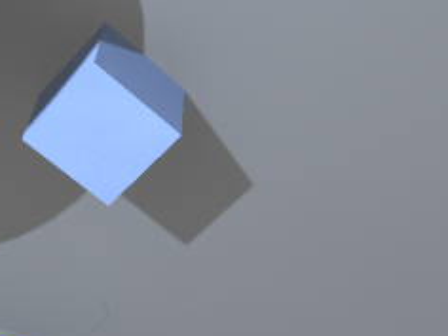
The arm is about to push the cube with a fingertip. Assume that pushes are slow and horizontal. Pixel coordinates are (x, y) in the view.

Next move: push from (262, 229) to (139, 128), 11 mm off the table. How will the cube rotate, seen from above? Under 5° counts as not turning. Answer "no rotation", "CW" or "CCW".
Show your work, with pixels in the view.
In the view, it goes mostly left.
The center of mass is at (106, 113). Projected to the push's height, it's at (108, 106).
The push's line passes through the center of mass.
Pushing left, through the center of mass, slides it with almost no turn.
Answer: no rotation
